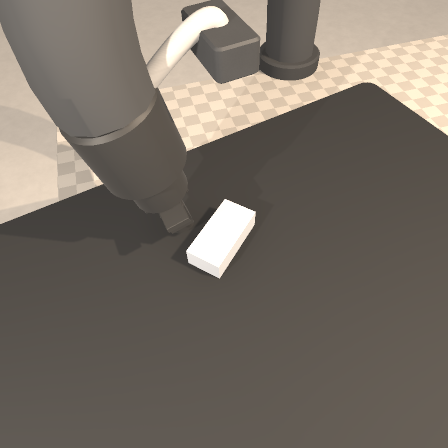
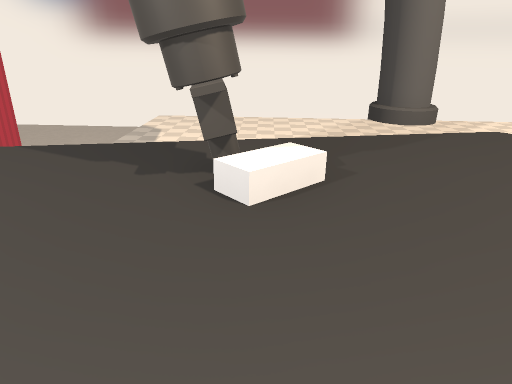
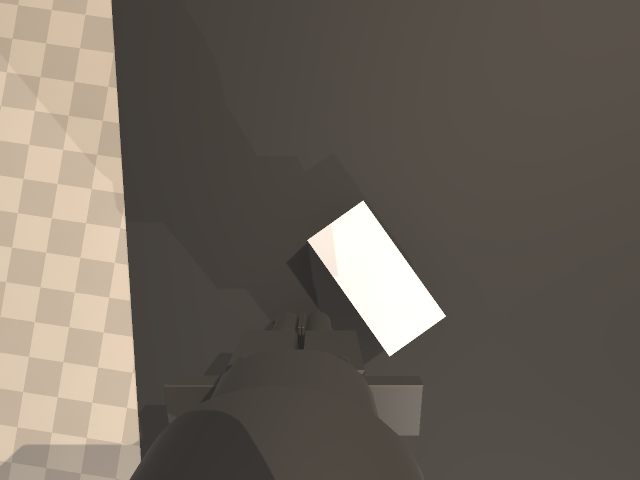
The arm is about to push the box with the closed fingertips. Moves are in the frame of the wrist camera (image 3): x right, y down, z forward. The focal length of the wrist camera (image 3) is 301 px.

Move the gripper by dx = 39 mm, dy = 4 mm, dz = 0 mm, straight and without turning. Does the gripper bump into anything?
Yes.
